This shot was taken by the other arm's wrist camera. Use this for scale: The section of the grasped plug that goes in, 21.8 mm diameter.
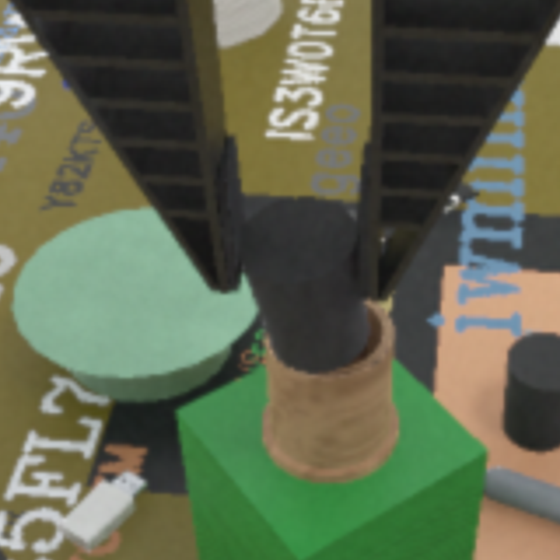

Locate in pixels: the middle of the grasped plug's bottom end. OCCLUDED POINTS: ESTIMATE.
(319, 335)

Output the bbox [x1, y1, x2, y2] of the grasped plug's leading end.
[271, 298, 368, 373]

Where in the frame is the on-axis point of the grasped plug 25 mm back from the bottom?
(299, 250)

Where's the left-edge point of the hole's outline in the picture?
(275, 331)

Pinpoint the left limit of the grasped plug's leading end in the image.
(271, 340)

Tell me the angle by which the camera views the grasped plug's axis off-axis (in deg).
42°

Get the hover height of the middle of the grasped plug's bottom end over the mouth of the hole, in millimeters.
1.8 mm

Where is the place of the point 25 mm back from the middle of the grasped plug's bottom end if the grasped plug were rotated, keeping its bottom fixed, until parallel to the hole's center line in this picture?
(318, 242)

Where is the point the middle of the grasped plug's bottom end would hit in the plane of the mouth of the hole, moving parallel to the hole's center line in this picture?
(320, 341)

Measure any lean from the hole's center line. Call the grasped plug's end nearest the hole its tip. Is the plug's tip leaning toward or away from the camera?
It's leaning away from the camera.

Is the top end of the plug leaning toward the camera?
Yes

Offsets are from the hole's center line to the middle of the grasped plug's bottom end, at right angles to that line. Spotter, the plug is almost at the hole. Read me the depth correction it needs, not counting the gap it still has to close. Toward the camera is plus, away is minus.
-3.2 mm

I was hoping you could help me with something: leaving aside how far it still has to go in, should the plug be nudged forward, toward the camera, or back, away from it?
back

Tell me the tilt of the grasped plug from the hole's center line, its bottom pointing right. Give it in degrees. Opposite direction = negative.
8

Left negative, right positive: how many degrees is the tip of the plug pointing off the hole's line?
8°
